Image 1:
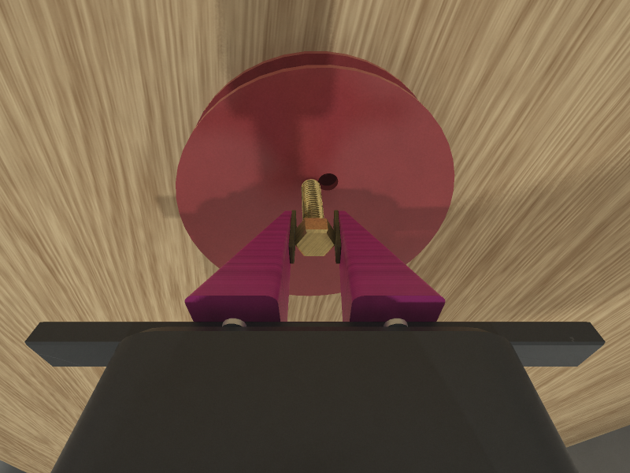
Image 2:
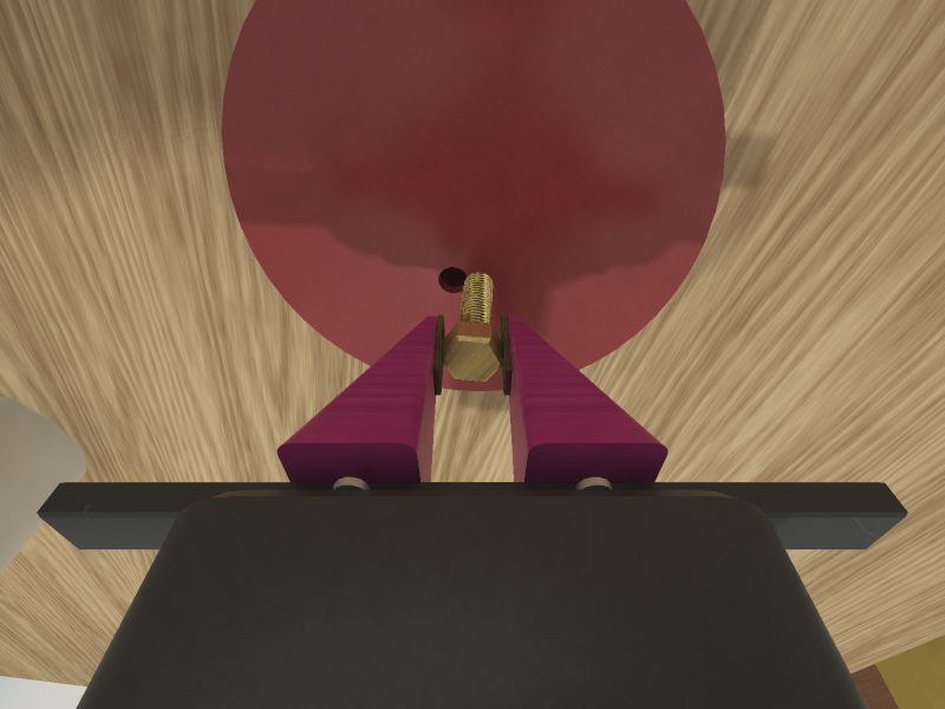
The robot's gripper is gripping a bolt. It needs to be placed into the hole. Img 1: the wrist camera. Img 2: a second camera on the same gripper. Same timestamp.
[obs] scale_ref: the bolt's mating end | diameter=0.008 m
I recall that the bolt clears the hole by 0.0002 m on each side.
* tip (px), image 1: (310, 186)
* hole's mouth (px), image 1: (328, 182)
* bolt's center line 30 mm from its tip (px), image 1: (314, 237)
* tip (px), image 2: (478, 283)
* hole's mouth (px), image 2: (453, 280)
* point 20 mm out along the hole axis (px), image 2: (445, 321)
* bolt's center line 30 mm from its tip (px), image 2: (472, 351)
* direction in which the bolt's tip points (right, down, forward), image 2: [0.06, -0.63, 0.78]
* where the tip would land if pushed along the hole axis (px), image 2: (479, 279)
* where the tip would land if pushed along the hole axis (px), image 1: (310, 183)

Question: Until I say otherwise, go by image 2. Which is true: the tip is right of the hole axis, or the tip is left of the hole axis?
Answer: right

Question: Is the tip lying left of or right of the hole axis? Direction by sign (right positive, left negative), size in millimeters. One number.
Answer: +7.2

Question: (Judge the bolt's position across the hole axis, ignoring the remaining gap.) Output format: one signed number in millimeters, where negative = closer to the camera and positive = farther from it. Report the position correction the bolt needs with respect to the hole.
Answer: 1.5

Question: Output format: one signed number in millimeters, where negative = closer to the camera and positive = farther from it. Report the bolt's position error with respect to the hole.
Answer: -1.5

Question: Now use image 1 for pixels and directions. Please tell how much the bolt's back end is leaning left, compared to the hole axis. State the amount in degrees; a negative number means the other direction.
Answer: 0

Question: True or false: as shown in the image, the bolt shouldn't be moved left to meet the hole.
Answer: True

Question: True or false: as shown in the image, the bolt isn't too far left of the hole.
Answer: False
